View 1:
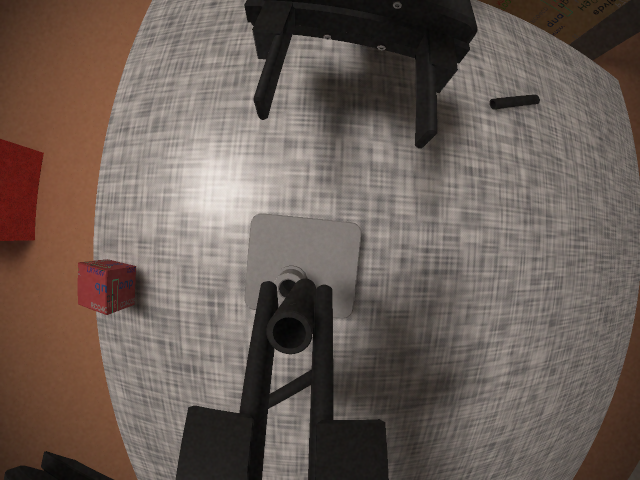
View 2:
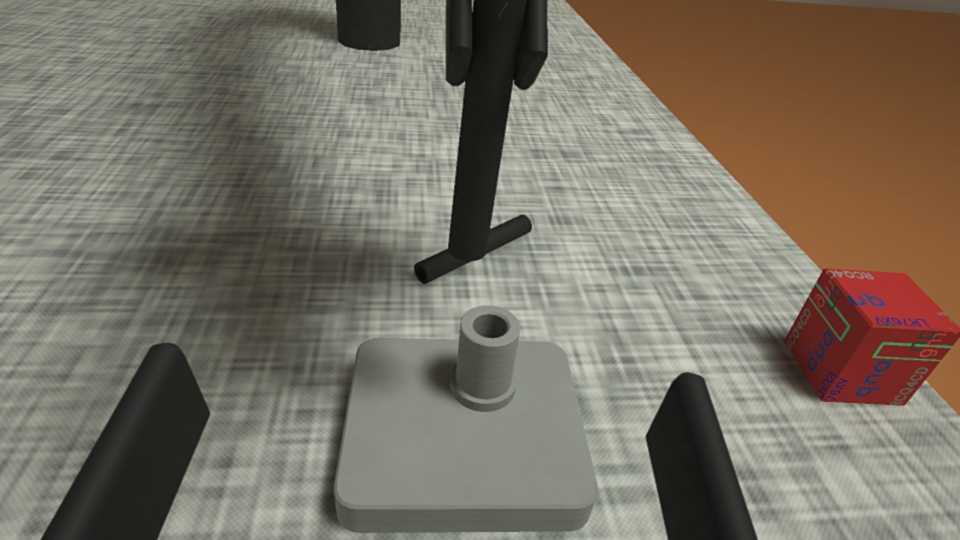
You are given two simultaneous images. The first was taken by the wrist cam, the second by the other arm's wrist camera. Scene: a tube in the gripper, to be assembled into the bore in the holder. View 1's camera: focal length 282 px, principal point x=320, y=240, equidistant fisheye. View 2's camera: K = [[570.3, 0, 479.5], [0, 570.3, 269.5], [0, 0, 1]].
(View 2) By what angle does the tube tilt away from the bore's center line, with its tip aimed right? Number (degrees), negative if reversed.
-2
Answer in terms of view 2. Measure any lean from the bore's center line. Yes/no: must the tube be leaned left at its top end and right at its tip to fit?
yes
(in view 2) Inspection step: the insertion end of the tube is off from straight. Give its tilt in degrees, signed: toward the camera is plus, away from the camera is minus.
-2°
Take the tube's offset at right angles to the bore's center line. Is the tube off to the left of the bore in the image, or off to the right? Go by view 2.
It's off to the left.
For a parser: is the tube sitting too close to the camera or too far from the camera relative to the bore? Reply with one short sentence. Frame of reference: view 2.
It is too close to the camera.
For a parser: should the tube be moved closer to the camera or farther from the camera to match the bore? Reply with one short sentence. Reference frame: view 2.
It should be moved farther from the camera.
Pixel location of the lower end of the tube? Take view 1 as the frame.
x=305, y=289
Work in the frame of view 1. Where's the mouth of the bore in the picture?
x=288, y=289
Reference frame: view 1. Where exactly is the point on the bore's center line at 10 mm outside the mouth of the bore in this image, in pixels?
x=287, y=292
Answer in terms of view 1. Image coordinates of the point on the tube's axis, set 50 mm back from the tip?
x=297, y=309
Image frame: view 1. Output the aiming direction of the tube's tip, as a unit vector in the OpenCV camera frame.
[0.00, 0.03, 1.00]
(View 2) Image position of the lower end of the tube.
x=467, y=249
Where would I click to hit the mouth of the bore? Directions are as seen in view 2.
x=490, y=324
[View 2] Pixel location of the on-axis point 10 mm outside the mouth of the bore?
x=493, y=302
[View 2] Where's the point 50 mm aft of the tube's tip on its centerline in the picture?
x=488, y=85
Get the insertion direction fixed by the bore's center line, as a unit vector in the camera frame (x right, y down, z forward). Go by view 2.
[-0.08, 0.80, 0.60]
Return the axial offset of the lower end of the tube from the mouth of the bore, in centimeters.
3.7 cm
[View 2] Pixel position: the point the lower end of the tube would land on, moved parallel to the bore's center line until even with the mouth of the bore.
x=459, y=339
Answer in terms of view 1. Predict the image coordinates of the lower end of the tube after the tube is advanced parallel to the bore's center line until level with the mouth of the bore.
x=306, y=279
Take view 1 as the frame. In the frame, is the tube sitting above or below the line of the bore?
Above
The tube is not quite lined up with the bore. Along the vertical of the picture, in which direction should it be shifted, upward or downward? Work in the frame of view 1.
Downward
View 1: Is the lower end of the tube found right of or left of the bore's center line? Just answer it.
right
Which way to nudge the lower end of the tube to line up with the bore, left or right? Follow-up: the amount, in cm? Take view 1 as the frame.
left, 1.2 cm
